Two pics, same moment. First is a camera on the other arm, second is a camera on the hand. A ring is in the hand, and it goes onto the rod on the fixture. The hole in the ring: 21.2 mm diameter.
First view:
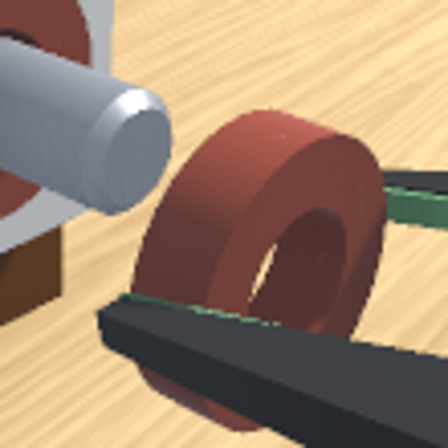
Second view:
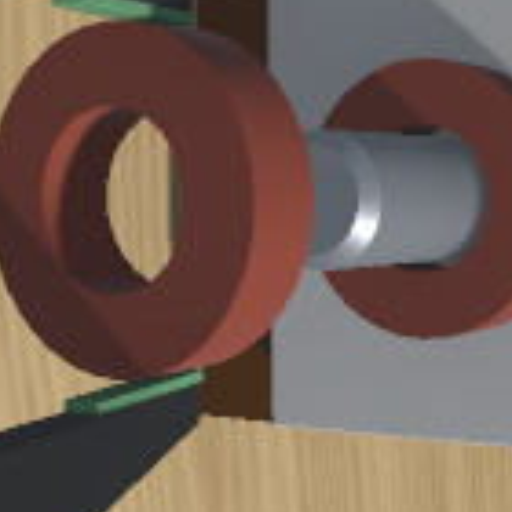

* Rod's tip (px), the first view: (138,157)
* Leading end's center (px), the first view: (229,256)
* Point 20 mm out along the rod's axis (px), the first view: (255,206)
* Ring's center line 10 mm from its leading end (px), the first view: (291,283)
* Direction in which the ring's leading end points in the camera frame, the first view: [-0.74, -0.35, 0.57]
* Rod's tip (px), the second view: (311,199)
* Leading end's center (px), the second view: (173,198)
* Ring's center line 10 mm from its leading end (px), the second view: (116,200)
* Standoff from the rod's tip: 16.5 mm
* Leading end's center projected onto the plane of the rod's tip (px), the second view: (256,197)
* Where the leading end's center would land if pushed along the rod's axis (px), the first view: (135,214)
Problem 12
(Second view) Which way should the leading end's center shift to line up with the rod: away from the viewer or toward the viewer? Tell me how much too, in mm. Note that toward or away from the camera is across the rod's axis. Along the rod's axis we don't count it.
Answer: 8.5 mm toward
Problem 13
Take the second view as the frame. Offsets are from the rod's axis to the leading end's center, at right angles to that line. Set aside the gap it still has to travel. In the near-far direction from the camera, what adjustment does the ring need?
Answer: Move it nearer the camera.
